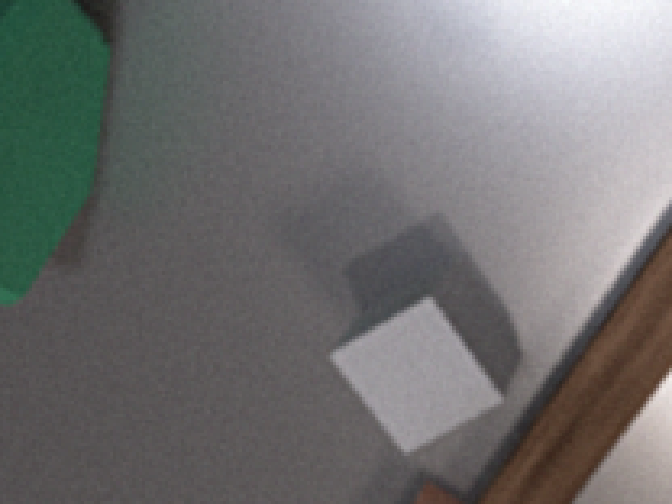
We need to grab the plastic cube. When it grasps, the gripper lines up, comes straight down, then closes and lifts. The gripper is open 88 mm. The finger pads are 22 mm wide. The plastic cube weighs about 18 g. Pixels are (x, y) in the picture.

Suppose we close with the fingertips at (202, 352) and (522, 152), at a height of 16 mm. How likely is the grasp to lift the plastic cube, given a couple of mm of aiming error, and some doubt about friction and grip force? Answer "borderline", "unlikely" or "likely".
unlikely
